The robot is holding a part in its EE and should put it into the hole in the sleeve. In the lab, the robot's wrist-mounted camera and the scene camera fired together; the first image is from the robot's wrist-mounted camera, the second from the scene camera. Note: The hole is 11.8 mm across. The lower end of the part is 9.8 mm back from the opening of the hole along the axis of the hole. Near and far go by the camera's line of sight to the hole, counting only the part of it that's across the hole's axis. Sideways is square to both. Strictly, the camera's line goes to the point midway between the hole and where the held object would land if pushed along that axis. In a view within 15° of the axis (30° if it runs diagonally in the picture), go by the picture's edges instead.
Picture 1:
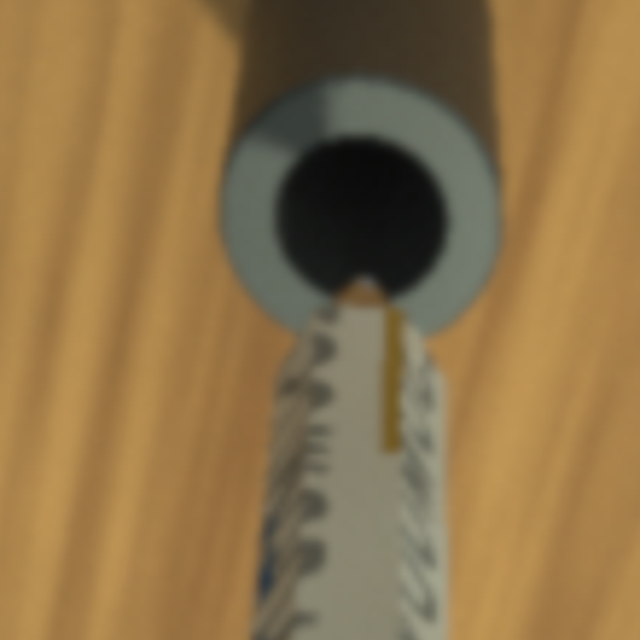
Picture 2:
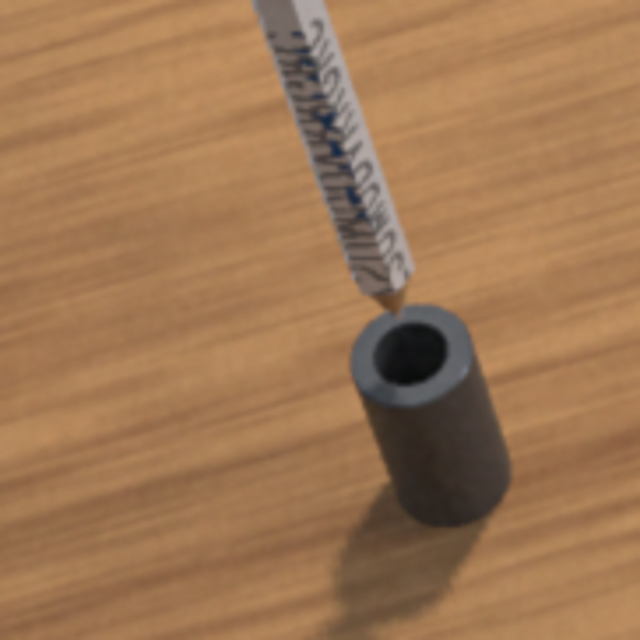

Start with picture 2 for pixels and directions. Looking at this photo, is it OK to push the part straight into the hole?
Yes. It's lined up and straight, so push it straight in.
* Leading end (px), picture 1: (363, 286)
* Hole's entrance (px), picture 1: (361, 221)
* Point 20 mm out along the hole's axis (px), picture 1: (354, 355)
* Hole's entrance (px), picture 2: (410, 354)
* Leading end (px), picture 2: (398, 316)
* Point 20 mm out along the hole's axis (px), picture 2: (385, 281)
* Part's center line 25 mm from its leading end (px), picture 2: (365, 223)
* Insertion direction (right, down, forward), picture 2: [0.08, 0.62, 0.78]
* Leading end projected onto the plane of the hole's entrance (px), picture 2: (410, 351)
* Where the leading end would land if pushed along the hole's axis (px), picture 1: (366, 223)

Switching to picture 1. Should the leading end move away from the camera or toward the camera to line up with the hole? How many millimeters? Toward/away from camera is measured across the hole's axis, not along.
Toward, 0.1 mm

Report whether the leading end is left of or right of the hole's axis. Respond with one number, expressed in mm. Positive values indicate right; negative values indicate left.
0.4
